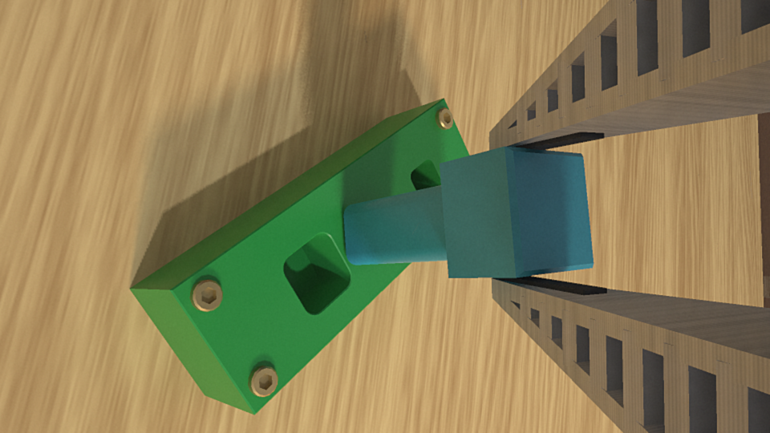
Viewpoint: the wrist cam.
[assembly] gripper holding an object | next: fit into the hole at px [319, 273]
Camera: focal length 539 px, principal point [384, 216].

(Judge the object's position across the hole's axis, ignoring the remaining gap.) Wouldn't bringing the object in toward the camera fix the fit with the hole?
Yes
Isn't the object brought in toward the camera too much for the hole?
No
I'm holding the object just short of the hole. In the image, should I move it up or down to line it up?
down
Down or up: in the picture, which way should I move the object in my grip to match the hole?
down
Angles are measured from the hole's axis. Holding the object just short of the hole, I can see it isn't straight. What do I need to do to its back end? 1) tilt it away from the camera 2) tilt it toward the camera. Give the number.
1
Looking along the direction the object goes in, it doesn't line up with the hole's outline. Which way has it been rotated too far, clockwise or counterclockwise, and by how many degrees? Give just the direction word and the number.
clockwise 31
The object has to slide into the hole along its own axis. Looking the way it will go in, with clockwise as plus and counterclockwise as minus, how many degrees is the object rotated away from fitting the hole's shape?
+31°
